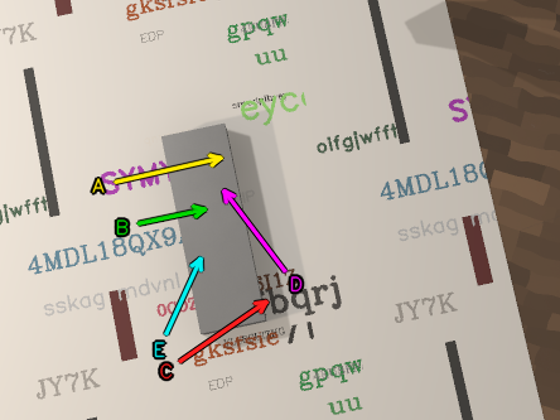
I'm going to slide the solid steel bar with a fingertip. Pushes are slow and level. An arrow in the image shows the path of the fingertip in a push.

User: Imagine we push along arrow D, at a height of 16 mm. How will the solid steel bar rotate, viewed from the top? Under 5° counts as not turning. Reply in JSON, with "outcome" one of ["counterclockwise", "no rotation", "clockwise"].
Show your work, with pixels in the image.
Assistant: The push goes from [284, 270] to [224, 191].
In the image, it goes mostly up.
The center of mass is at [214, 229].
The push's line passes right of the center of mass.
Pushing up, right of the center of mass, turns it counterclockwise.
Answer: {"outcome": "counterclockwise"}
